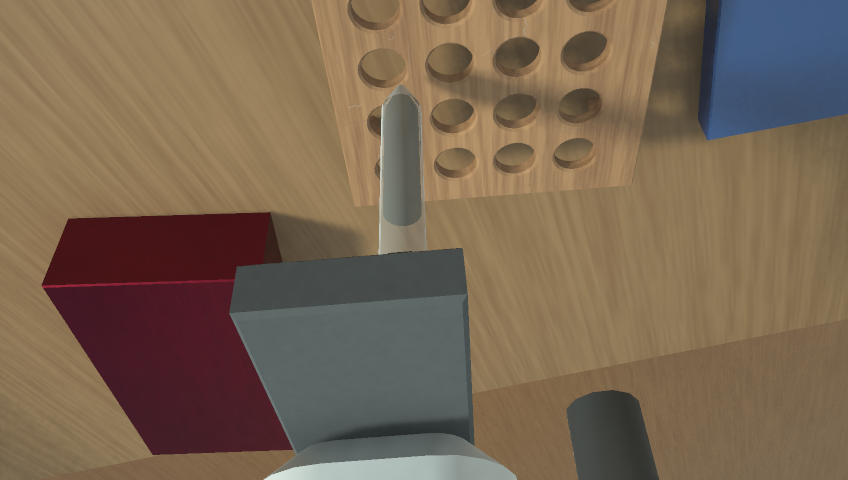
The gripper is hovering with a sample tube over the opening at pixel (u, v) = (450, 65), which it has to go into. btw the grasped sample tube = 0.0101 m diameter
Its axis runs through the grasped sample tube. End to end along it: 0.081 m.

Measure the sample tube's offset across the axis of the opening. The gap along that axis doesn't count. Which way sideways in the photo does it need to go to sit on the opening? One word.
right

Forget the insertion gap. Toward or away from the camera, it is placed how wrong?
Too far away from the camera

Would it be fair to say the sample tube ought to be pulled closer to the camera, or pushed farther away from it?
pulled

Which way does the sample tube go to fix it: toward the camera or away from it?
Toward the camera, 1.2 mm.
